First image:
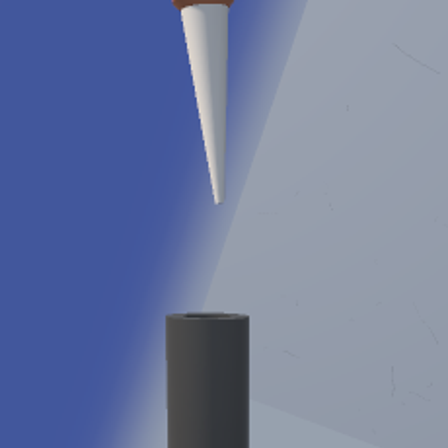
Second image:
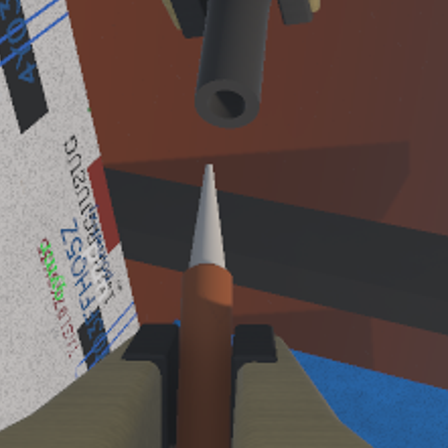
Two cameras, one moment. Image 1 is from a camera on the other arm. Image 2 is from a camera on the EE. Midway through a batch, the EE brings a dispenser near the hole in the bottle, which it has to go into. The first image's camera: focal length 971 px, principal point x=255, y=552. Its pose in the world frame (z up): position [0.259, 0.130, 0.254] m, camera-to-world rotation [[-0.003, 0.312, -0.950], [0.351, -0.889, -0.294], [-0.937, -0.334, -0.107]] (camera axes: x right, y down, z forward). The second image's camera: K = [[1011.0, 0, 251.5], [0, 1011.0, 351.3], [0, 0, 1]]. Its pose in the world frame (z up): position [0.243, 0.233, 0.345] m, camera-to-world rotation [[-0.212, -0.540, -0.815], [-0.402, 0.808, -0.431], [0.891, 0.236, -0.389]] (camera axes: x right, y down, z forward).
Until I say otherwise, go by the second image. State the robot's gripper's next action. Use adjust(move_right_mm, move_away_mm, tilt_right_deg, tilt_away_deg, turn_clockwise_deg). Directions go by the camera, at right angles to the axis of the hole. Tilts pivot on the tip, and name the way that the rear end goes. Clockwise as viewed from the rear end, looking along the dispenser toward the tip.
adjust(1.8, -0.4, -5, 1, 0)
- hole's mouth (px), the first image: x=207, y=316
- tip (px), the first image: x=219, y=203
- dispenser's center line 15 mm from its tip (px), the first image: x=210, y=85
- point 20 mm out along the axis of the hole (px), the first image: x=206, y=167
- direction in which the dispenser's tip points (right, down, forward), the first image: [0.07, 0.95, 0.30]
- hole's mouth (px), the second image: x=226, y=104
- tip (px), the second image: x=209, y=166
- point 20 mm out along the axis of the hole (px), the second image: x=216, y=185
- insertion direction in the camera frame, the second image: [0.07, -0.84, 0.54]
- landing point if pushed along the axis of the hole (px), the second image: x=216, y=105
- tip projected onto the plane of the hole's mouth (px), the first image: x=220, y=316
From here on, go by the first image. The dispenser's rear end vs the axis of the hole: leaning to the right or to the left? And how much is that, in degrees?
4.6 degrees left
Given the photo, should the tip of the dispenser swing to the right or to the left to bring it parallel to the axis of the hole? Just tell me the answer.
left
